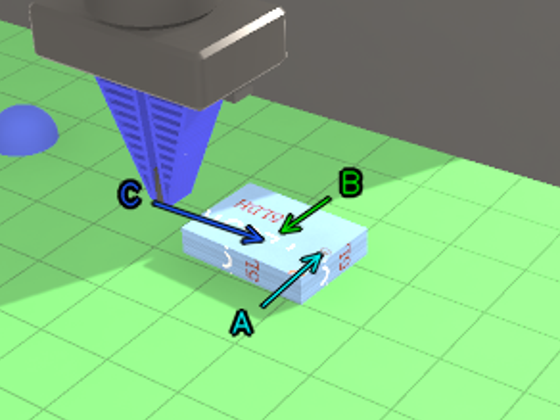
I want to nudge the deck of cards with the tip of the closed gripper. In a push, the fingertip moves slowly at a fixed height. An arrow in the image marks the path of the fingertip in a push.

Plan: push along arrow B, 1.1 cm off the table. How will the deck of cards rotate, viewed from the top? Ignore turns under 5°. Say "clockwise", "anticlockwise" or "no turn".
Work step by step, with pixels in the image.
The push goes from (328, 198) to (282, 231).
In the image, it goes mostly left.
The center of mass is at (274, 240).
The push's line passes through the center of mass.
Pushing left, through the center of mass, slides it with almost no turn.
Answer: no turn
